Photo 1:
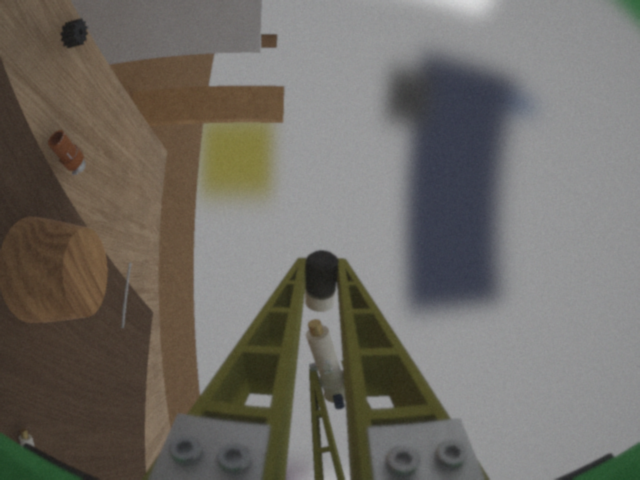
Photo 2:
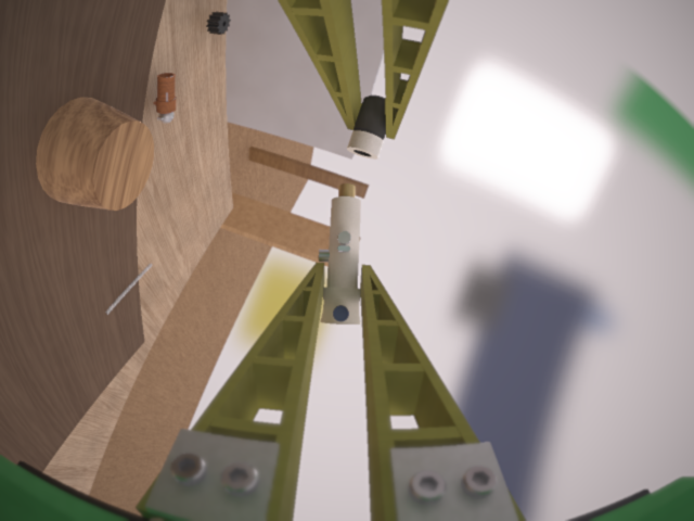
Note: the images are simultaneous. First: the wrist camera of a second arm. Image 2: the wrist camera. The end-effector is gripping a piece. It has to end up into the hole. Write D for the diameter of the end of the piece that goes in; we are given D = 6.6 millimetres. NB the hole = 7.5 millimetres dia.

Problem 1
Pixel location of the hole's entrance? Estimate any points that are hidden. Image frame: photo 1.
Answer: [319, 301]
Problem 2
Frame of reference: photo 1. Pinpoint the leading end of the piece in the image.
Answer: [314, 323]
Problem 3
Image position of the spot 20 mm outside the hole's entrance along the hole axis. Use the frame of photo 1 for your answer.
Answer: [317, 331]
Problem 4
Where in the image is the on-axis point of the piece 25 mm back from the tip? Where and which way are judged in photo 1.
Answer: [326, 359]
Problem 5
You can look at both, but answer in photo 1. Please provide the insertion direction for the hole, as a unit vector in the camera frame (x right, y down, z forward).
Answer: [0.05, -0.85, -0.53]
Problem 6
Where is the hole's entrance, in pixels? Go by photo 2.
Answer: [362, 153]
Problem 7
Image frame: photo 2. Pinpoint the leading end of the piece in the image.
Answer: [347, 186]
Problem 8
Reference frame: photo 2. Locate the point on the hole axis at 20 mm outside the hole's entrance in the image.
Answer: [347, 200]
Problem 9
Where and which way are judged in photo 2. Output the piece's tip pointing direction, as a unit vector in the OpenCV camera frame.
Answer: [0.05, -0.99, 0.11]
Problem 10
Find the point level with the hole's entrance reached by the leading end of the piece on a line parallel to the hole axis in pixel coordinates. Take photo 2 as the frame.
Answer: [357, 152]
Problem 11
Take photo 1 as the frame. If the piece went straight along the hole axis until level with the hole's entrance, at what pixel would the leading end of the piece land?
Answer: [315, 301]
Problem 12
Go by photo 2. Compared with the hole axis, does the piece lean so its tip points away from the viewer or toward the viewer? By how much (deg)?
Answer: 13 deg away
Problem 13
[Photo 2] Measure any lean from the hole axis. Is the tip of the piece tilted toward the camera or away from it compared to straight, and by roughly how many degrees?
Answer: Away from the camera, 13°
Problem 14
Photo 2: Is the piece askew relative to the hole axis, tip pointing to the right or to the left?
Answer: left
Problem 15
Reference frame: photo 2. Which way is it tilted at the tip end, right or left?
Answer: left
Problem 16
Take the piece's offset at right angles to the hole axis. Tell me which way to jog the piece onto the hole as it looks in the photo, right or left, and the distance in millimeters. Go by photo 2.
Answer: Right, 1.9 millimeters
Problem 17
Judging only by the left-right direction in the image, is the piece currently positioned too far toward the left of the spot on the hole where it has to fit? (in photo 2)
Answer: Yes
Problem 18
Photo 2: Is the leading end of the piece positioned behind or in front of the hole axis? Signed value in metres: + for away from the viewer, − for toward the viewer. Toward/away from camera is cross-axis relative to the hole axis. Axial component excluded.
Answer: +0.0007
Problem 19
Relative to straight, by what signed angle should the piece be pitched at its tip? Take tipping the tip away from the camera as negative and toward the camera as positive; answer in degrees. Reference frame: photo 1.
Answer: +9°
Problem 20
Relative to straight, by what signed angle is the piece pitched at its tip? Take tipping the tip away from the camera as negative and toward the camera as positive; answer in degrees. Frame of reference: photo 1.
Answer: -9°
